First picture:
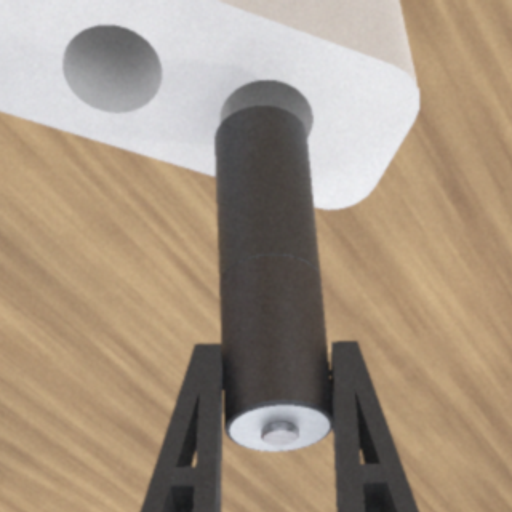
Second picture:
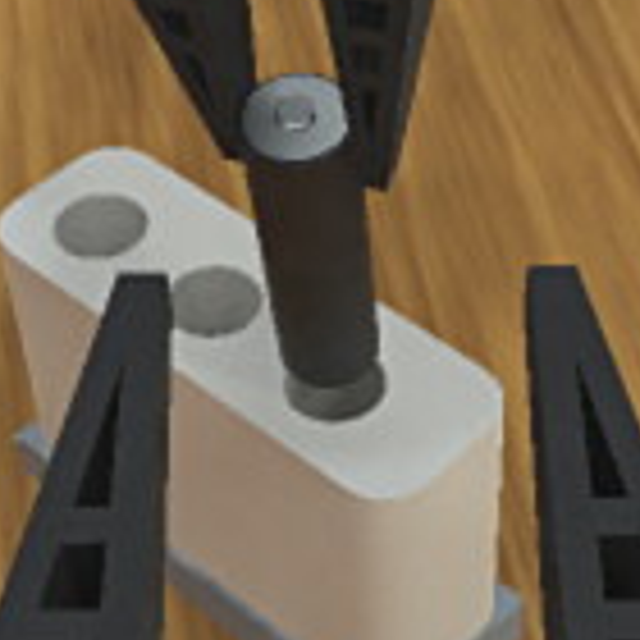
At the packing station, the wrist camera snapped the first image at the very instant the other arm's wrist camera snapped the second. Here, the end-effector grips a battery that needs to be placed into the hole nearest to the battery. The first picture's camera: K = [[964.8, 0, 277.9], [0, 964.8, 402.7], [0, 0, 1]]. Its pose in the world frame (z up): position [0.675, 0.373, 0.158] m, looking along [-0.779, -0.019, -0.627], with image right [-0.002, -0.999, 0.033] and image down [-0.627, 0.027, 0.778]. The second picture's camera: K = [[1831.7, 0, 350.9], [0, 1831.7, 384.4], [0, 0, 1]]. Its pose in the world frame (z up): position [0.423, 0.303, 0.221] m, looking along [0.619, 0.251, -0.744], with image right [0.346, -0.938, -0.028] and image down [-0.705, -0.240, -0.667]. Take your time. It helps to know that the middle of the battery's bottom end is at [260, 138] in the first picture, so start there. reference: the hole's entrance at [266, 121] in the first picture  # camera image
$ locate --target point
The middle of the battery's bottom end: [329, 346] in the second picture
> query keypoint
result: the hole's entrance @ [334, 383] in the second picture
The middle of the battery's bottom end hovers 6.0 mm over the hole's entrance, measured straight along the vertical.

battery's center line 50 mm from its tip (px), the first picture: [279, 429]
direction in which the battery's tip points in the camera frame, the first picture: [-0.06, -0.88, 0.47]
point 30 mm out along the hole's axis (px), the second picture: [326, 229]
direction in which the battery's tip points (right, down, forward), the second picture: [0.07, 0.52, 0.85]
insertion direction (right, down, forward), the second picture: [0.03, 0.67, 0.74]
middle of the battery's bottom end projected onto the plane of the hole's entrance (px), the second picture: [331, 375]
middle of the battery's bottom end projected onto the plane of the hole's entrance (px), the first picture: [260, 115]

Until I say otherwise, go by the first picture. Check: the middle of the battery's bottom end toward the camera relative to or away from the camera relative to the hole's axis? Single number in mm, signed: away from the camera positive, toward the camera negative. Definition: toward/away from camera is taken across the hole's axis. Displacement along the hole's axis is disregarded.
-1.2

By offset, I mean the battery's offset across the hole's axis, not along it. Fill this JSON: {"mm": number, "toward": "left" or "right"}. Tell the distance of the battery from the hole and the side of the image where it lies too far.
{"mm": 1.0, "toward": "left"}

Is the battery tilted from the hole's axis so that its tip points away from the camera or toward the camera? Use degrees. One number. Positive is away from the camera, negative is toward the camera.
-11

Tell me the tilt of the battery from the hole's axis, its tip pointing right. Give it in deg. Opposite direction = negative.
-1

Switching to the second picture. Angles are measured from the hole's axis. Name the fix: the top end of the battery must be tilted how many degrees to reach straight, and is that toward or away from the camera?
10 degrees away from the camera

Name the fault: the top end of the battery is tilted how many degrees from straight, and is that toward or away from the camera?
10 degrees toward the camera

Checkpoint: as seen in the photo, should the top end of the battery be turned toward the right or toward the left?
right
